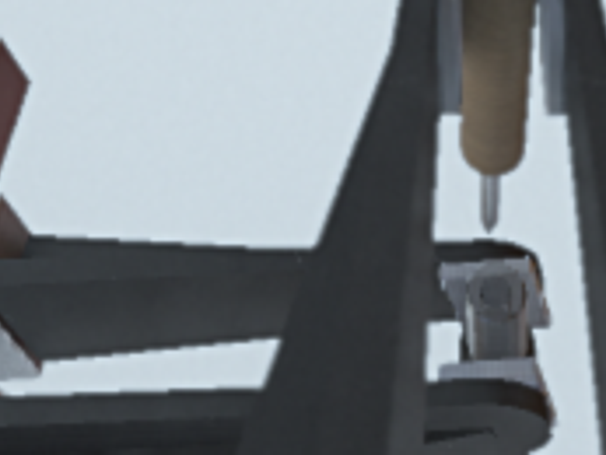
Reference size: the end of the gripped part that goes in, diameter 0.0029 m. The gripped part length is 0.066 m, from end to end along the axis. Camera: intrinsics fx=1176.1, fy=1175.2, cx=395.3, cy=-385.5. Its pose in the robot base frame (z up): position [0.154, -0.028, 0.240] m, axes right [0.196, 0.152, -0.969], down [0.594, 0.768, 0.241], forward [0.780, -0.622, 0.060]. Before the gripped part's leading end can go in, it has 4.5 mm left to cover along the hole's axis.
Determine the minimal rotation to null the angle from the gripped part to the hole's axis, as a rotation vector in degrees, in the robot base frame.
[-1, 2, 1]

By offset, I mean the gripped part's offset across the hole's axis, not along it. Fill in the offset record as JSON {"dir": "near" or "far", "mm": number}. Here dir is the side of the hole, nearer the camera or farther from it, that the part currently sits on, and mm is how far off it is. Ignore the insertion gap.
{"dir": "far", "mm": 5.9}

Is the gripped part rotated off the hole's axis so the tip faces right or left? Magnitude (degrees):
2 degrees left

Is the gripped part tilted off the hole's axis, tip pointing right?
no

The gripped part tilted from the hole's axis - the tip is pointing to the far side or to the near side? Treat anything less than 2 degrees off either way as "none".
none

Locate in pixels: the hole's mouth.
(495, 291)

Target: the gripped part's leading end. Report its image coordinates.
(488, 233)

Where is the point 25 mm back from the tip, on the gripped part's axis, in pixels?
(493, 134)

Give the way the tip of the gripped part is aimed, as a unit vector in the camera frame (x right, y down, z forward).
[0.02, 0.82, 0.57]

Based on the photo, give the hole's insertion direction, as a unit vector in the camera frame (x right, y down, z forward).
[0.06, 0.83, 0.56]

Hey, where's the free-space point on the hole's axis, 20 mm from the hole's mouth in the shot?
(493, 215)

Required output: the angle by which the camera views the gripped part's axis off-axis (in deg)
28

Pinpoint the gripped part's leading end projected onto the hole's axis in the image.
(495, 275)

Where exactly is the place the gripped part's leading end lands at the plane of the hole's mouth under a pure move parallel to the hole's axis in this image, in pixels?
(489, 249)

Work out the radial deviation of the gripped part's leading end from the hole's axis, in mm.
6.0
